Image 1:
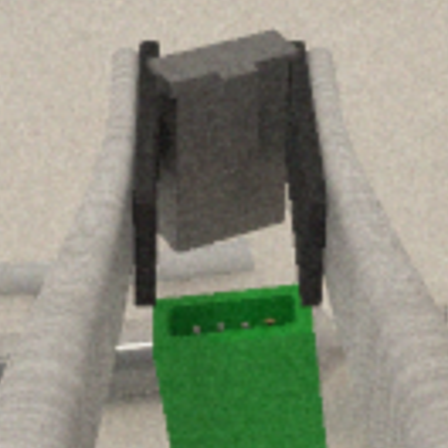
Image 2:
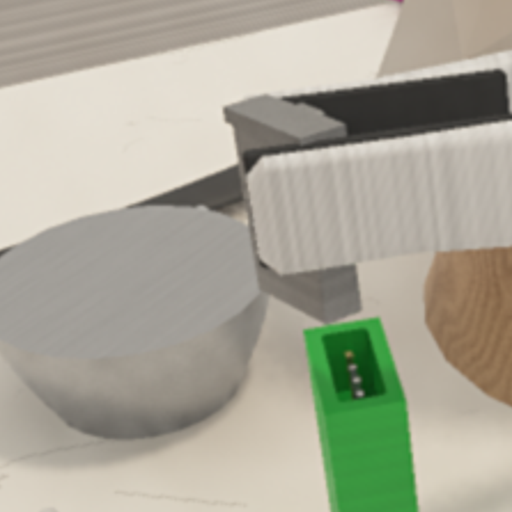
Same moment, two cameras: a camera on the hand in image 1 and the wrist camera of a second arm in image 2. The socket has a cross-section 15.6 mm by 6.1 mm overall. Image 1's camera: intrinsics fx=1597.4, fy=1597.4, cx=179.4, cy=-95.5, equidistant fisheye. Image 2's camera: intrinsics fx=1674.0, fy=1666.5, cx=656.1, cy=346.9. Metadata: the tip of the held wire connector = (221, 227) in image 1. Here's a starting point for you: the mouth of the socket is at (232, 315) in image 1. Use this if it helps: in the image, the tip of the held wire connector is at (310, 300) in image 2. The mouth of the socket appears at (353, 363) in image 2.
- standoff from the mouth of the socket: 10 mm
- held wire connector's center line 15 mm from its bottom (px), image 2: (293, 186)
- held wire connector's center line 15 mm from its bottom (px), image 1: (223, 122)
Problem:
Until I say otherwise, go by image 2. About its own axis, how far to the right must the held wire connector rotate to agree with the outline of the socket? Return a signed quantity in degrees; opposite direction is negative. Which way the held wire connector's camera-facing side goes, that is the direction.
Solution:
-27
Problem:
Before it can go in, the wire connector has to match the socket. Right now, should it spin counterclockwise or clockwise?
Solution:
clockwise
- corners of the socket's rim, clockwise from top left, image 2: (320, 334), (367, 326), (387, 394), (338, 403)
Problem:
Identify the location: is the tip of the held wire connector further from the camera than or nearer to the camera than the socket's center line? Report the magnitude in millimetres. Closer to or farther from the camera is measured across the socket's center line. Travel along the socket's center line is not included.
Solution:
0 mm
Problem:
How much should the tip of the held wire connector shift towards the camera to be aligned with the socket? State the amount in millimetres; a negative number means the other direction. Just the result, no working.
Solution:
0
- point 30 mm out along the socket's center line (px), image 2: (325, 152)
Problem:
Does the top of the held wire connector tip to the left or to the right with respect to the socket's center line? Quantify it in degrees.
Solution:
0°
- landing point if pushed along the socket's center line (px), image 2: (320, 369)
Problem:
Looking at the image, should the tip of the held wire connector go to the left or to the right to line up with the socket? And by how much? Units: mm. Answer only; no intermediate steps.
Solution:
4 mm right
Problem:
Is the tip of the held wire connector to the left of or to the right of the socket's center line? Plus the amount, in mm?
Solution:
4 mm left
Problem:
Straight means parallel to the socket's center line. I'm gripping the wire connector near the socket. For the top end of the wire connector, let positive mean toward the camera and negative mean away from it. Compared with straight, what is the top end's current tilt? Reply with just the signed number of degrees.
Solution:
-7
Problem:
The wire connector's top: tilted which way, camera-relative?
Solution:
Away from the camera.
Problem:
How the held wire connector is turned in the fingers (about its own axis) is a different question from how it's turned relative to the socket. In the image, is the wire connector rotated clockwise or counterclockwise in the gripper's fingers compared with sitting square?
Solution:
counterclockwise
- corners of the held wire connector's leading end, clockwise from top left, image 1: (155, 232), (264, 200), (287, 223), (176, 256)
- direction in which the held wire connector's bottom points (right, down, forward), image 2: [0.04, 0.89, 0.46]
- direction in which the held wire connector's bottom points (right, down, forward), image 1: [0.00, 0.92, 0.40]
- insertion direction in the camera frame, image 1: [0.13, 0.91, 0.39]
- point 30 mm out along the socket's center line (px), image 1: (202, 106)
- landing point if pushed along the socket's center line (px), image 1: (231, 295)
